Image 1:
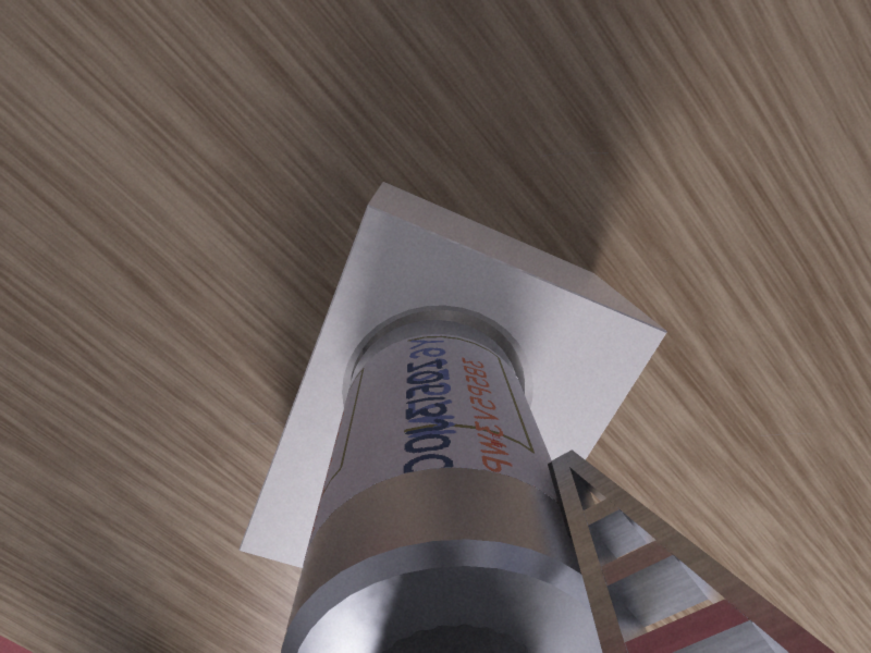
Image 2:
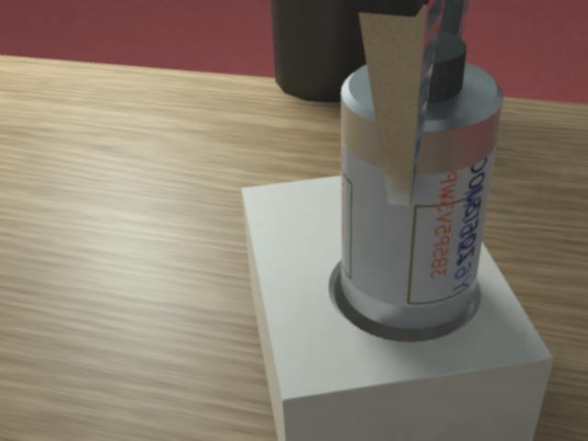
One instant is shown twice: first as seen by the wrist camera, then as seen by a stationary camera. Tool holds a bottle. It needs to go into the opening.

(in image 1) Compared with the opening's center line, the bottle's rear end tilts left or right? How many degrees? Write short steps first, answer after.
Leading end at (434, 395)
50 mm back along its center line: (443, 530)
If it were straight, that would be at (443, 530)
The difference has a component of 0.0 px right
At about 5.48 px/mm, that's 0.0 / 5.48 = 0.0 mm
Its rear end leans asin(0.0 / 50) = 0° that way
Final answer: 0 deg
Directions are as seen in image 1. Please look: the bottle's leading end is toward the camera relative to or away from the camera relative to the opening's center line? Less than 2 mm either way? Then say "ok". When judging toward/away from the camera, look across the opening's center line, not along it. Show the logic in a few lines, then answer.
Image 1: leading end at (434, 395), opening at (438, 395)
Image 2: leading end at (406, 285), opening at (403, 286)
Let g be the gap along the axis, d the offset away from image 1's camera, and s the offset to the right in image 1
s ≈ -1.1 mm
In image 1 it looks -0.3 mm out along the axis: 0.49 g + 0.87 d + 0.01 s = -0.3
In image 2 it looks 0.5 mm out along the axis: 0.74 g + 0.46 d - 0.48 s = 0.5
Solving: g = 0.3 mm, d = -0.5 mm
Final answer: ok
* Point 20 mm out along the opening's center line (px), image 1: (441, 437)
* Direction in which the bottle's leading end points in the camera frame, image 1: [-0.04, -0.37, 0.93]
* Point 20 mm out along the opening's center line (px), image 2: (406, 242)
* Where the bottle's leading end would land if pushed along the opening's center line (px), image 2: (406, 286)
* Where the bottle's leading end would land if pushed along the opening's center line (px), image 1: (434, 394)
